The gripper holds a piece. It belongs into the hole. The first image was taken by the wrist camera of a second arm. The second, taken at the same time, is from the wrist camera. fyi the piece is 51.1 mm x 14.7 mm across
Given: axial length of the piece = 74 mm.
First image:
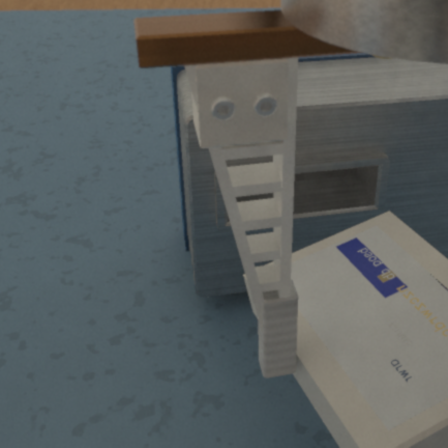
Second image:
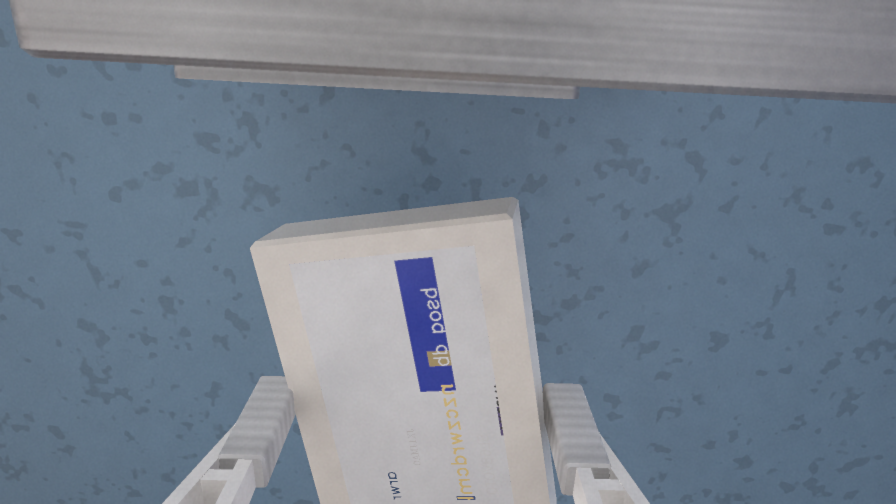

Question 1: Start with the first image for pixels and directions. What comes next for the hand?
Tilt the piece's tail end 13.4° left, pivoting on its leading end. Turn it 10.3° clockwise, as seen from its tail end. Move the piece 2.8 mm right and 5.6 mm towards the camera. Then slide it straight in.
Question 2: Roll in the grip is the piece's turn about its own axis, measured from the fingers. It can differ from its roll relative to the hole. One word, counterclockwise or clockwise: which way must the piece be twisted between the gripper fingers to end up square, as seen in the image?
clockwise
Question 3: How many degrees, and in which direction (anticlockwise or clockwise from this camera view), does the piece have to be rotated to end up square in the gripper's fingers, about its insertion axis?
10.8°, clockwise
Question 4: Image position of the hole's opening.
[304, 195]
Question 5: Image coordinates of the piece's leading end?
[321, 258]
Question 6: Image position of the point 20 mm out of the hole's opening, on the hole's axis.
[318, 229]
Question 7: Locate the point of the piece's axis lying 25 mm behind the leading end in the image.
[361, 304]
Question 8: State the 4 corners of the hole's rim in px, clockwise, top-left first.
[226, 182], [379, 167], [375, 207], [228, 223]
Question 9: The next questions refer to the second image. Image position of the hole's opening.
[385, 80]
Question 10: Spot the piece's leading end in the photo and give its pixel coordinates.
[384, 219]
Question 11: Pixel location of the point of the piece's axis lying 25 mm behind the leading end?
[407, 334]
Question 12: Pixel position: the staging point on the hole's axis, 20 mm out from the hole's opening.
[384, 195]
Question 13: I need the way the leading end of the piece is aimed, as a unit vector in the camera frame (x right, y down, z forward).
[-0.16, -0.94, -0.29]
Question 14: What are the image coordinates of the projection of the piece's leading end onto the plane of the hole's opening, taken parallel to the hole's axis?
[385, 76]
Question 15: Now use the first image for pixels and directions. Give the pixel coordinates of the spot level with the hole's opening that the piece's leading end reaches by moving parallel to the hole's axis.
[301, 210]
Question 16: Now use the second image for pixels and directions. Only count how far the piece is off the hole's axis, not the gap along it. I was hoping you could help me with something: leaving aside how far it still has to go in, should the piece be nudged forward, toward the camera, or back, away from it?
forward
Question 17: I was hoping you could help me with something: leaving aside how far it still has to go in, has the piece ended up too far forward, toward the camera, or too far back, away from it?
back
